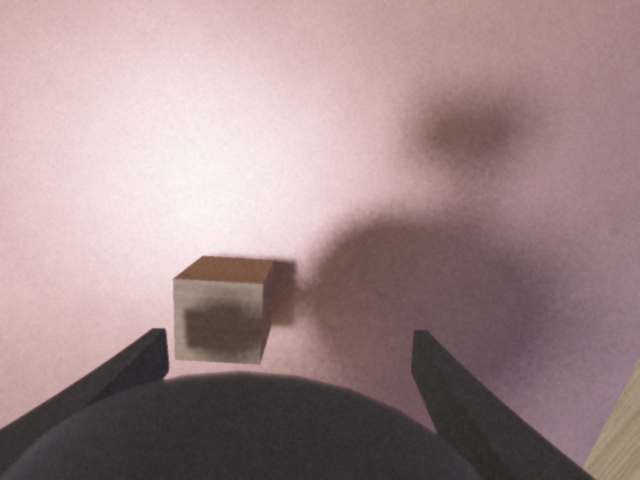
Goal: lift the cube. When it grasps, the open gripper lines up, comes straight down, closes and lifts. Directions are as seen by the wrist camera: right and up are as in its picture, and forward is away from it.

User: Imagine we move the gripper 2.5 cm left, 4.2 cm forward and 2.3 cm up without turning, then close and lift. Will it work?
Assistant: Yes

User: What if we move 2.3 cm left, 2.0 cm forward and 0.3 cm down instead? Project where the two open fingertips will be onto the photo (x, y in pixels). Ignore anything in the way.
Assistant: (136, 341) and (348, 342)

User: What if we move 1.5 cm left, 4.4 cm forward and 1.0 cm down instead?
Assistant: (177, 342) and (360, 343)
